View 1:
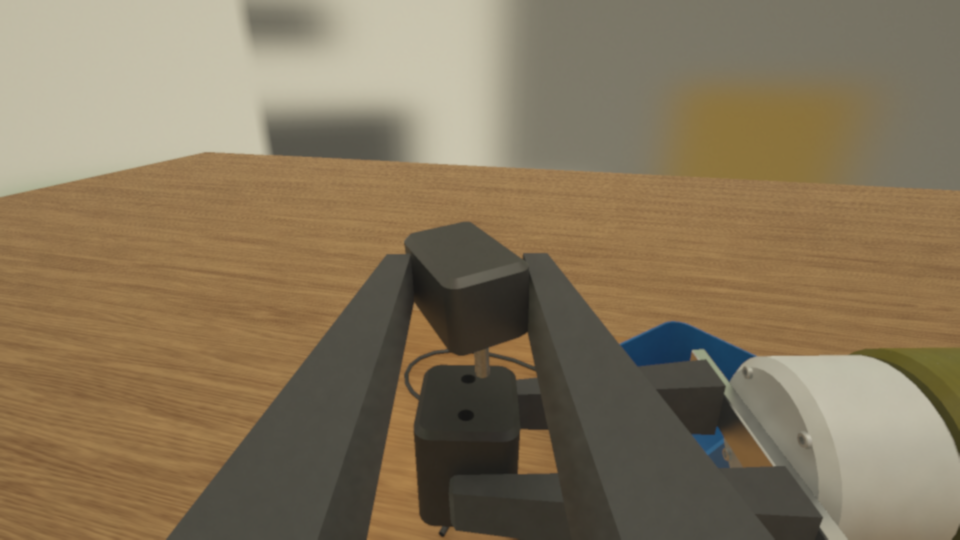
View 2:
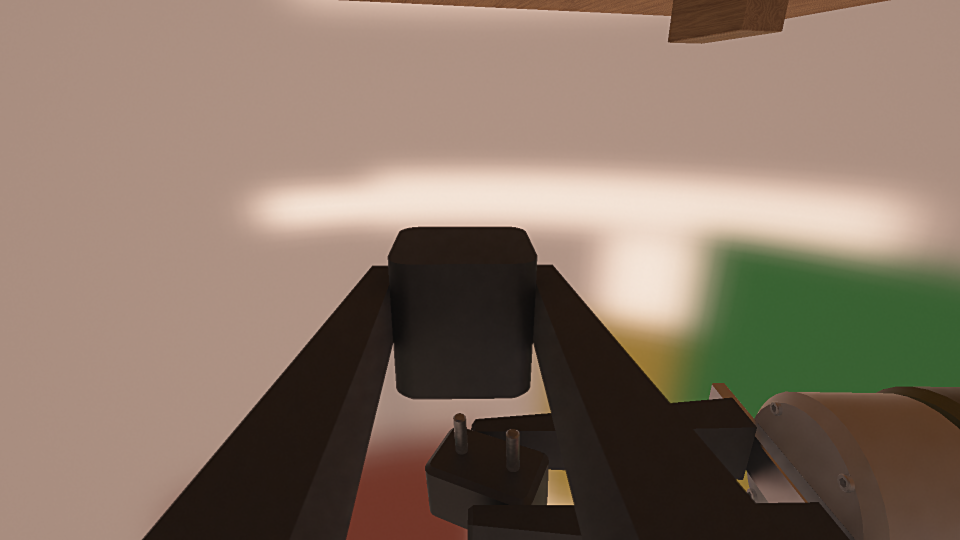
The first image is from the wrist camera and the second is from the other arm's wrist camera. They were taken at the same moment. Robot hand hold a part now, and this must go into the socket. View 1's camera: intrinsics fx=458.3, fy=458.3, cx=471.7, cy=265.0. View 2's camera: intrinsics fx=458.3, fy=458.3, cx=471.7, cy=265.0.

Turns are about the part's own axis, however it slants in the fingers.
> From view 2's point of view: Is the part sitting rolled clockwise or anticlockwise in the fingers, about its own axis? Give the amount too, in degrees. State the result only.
24° clockwise
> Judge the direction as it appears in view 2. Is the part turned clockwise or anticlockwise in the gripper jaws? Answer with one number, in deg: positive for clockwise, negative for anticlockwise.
24
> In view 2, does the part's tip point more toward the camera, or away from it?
Toward
